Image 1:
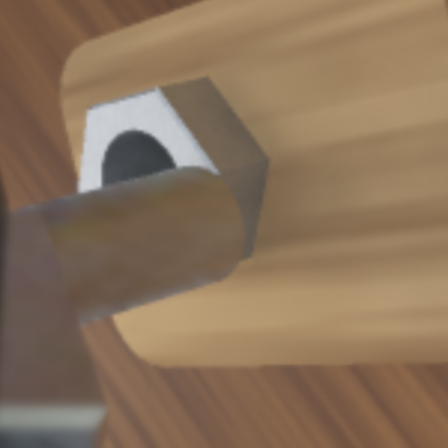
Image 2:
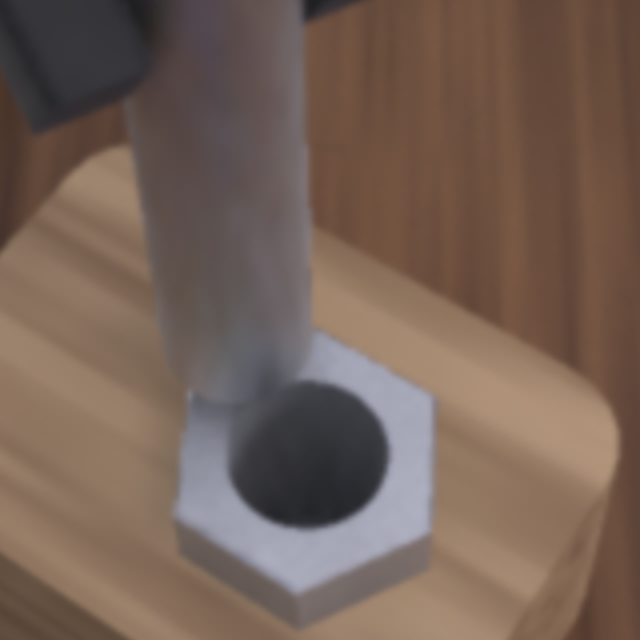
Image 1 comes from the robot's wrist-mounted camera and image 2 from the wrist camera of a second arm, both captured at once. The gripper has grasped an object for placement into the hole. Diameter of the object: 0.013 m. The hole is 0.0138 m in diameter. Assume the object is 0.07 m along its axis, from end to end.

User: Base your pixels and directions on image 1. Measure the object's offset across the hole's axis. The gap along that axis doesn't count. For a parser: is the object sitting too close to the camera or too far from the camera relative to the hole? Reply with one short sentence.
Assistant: It is too close to the camera.
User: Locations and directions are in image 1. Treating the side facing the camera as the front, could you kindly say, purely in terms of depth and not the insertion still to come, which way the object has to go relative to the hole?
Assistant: Toward the back
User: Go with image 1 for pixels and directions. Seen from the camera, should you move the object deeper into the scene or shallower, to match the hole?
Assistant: Deeper
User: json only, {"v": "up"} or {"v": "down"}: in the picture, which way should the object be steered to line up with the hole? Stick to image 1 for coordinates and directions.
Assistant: {"v": "up"}
